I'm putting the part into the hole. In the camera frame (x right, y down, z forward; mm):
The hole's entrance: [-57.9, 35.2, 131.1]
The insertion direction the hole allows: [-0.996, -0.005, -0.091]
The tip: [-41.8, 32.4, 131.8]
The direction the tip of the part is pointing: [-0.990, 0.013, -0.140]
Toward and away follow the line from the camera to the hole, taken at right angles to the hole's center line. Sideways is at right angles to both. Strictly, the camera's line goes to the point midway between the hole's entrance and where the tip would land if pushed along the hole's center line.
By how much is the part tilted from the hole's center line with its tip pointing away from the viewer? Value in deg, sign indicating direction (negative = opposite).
-2

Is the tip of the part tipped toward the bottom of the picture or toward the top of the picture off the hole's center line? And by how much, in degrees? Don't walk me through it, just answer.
2° down

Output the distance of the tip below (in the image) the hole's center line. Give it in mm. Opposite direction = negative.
-2.6

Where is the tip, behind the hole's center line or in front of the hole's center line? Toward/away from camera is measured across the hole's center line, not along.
in front
